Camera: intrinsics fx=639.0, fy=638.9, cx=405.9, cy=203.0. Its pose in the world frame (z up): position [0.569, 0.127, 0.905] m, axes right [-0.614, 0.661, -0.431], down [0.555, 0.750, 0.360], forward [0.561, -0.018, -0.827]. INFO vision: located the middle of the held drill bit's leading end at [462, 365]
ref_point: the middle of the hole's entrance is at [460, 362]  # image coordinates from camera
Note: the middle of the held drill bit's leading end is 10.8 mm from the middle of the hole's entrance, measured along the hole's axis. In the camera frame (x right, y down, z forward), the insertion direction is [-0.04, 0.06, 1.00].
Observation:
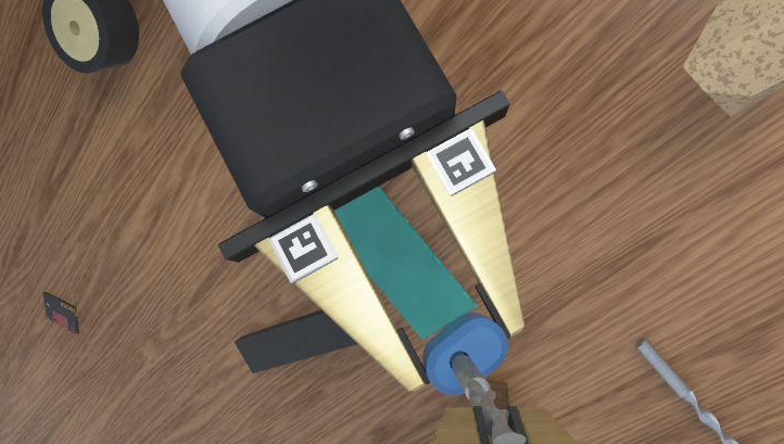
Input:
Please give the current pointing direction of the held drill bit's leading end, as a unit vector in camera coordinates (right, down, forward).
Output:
[-0.04, 0.04, 1.00]
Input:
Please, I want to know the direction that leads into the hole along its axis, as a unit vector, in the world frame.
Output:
[0.62, 0.00, -0.78]
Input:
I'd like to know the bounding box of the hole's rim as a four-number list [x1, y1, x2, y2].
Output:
[449, 351, 470, 372]
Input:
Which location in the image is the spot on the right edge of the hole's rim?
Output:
[470, 362]
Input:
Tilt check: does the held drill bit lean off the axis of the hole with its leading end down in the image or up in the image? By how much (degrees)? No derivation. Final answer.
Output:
Up, 1°
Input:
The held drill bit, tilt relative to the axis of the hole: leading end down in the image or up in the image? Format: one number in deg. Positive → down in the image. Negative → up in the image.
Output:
-1
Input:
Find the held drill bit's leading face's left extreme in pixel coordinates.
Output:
[453, 365]
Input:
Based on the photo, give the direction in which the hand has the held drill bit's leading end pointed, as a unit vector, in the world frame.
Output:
[0.61, -0.01, -0.79]
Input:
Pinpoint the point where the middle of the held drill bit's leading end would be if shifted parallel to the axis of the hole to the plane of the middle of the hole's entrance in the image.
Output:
[457, 358]
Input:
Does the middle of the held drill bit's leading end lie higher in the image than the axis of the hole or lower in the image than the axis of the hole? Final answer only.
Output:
Higher
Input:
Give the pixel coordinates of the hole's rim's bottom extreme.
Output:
[460, 372]
